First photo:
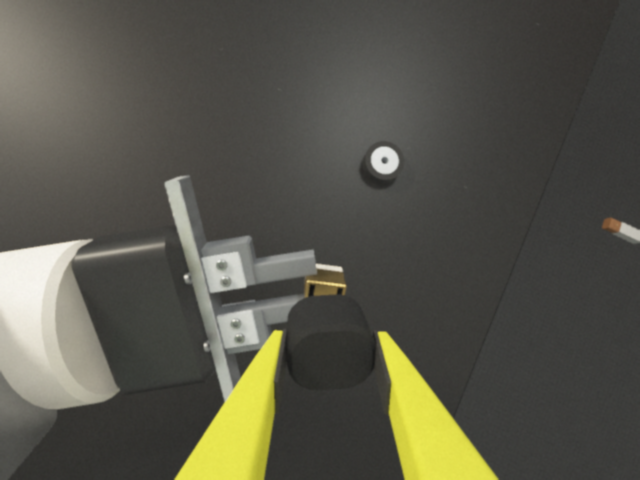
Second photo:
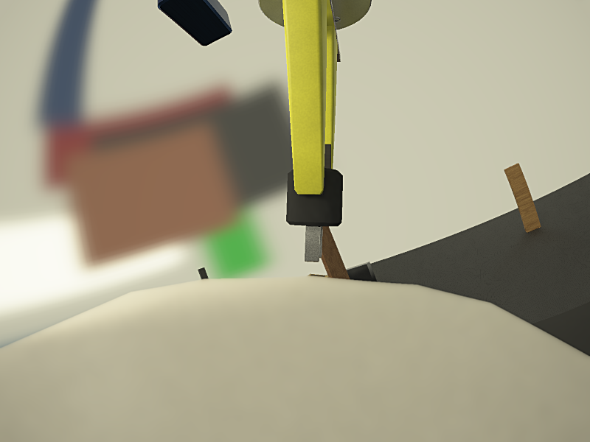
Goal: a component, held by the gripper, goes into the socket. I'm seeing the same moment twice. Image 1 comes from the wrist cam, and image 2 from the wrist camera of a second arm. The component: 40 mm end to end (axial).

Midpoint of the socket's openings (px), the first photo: (325, 293)
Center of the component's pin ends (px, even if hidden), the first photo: (321, 303)
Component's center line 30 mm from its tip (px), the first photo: (329, 343)
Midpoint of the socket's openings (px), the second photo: (314, 278)
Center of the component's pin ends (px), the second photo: (313, 259)
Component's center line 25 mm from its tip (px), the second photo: (315, 205)
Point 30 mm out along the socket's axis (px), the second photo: (315, 215)
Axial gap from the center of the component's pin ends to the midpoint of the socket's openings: 9.8 mm
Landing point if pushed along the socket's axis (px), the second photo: (313, 280)
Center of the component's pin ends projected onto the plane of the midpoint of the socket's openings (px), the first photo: (320, 293)

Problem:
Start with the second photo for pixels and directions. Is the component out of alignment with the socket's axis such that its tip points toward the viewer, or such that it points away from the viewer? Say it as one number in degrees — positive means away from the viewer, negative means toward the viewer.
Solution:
-3

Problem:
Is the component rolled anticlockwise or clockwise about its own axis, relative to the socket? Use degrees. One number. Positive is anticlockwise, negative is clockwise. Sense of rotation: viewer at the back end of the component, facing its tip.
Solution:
10

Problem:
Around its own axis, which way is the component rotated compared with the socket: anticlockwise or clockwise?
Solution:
Anticlockwise

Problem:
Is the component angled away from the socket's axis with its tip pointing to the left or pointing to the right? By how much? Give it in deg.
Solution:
Left, 1°

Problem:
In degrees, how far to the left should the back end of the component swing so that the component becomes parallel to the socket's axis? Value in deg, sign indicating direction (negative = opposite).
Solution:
1

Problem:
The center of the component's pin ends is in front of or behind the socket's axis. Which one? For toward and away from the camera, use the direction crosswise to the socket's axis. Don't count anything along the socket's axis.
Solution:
In front

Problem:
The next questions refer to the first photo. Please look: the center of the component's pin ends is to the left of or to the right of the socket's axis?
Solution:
Left

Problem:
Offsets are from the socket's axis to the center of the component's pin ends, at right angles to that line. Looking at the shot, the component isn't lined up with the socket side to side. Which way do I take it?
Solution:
Right
